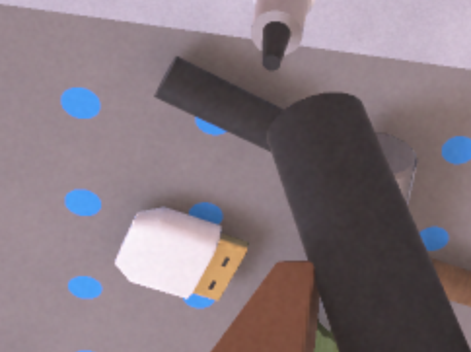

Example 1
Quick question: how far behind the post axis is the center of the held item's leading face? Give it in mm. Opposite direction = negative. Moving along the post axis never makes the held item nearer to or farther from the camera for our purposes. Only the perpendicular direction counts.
-3.1

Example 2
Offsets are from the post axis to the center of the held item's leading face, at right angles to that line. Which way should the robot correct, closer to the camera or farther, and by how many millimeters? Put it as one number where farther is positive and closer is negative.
+3.1 mm

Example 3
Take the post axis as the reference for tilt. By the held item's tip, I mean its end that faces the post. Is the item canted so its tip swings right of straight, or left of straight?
Left

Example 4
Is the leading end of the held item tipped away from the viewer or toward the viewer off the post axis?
toward

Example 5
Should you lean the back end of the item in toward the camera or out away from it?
toward

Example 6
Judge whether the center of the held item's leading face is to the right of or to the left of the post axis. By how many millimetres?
6.2 mm right

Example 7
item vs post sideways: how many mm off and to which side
6.2 mm, right
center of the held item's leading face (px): (315, 122)
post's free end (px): (271, 63)
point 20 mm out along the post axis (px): (255, 152)
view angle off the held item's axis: 58°

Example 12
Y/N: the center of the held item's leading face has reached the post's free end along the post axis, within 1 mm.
no
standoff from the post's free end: 17.4 mm
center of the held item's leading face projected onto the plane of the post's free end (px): (320, 49)
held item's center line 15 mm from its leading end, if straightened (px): (309, 210)
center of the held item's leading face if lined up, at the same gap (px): (258, 138)
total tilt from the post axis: 29°
